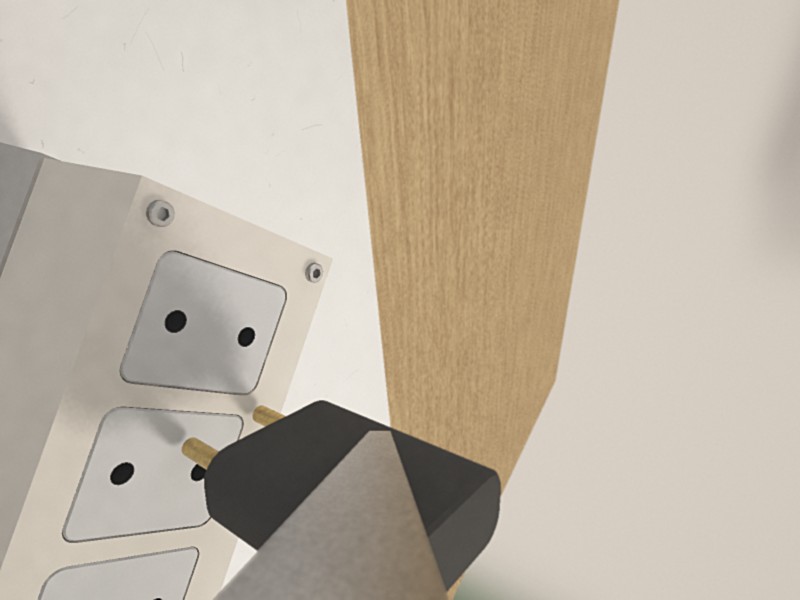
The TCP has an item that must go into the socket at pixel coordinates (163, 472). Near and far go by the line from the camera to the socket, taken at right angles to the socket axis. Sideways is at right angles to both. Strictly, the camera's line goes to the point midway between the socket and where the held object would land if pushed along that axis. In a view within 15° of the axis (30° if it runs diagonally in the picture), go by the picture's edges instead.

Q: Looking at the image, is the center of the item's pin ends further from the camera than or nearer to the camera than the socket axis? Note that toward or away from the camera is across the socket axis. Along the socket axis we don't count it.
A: Further
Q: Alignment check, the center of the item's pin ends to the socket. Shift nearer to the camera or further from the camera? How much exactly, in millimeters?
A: Nearer, 4.6 mm
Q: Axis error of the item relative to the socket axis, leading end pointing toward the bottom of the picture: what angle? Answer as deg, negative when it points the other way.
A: 3
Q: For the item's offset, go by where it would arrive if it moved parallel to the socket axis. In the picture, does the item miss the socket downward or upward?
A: It misses upward in the picture.
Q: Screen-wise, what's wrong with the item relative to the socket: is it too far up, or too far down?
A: It's too far up on the screen.
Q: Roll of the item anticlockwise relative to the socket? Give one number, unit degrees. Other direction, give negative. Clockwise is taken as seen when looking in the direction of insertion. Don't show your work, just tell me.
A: 27
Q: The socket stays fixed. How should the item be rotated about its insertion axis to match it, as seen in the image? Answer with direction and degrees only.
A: clockwise 27 degrees
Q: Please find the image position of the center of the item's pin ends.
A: (225, 428)
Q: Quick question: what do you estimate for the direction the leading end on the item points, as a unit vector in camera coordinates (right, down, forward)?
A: [-0.79, -0.18, 0.59]
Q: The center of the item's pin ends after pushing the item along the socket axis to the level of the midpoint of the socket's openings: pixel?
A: (221, 425)
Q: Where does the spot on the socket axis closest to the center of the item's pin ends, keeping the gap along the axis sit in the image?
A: (168, 476)
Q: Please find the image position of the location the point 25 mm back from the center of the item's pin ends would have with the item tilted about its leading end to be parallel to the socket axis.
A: (294, 472)
